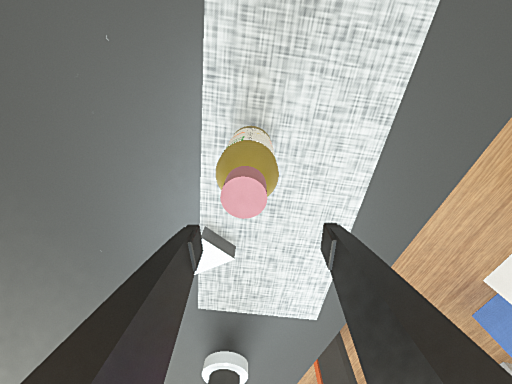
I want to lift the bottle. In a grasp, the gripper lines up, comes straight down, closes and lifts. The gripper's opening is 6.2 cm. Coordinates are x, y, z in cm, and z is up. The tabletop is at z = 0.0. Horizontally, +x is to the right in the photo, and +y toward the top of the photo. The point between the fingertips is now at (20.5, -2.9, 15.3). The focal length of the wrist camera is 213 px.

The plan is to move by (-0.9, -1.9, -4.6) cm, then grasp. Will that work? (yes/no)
no

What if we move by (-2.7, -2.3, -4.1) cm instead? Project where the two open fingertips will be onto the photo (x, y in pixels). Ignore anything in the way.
(182, 229) and (265, 227)

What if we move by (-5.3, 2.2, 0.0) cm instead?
(88, 200) and (216, 198)

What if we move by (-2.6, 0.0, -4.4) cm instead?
(180, 199) and (267, 198)

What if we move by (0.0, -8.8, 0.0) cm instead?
(215, 340) and (304, 340)
